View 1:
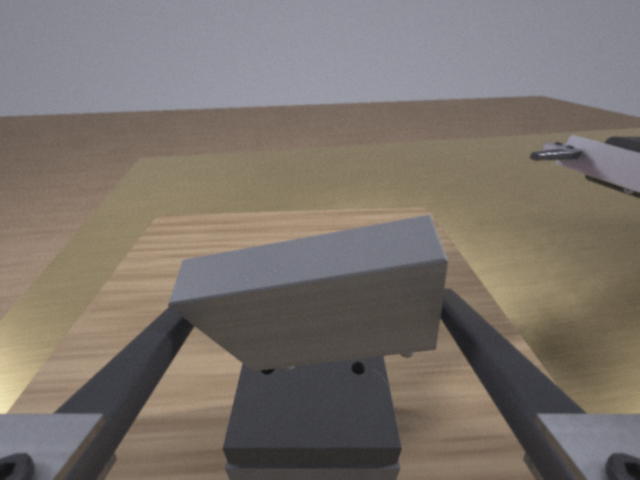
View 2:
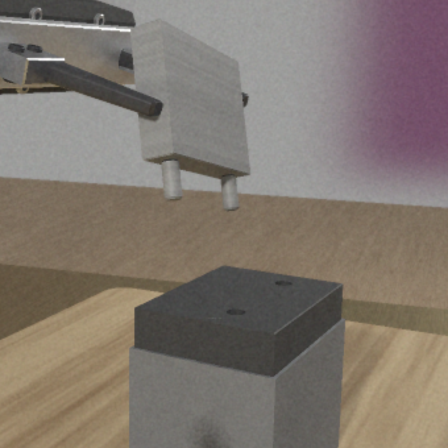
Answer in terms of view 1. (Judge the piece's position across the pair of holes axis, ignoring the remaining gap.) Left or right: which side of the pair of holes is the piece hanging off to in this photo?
right
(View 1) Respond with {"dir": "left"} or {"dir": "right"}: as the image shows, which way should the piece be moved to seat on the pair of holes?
{"dir": "left"}
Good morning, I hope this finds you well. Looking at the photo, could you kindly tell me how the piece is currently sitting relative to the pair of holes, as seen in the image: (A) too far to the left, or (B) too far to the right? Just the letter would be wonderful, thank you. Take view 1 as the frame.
B
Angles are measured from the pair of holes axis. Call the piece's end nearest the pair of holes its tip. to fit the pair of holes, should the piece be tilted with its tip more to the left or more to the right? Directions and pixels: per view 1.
left
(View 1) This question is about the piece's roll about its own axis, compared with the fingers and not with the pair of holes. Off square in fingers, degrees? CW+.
-2°
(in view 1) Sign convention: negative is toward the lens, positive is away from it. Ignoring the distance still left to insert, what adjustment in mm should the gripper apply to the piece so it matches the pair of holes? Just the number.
15.0
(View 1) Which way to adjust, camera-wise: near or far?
Far.
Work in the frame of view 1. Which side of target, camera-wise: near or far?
Near.
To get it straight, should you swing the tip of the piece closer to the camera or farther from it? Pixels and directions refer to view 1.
closer
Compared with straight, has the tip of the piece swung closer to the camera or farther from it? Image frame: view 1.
farther
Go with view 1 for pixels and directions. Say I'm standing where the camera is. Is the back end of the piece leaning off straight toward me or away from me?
Toward
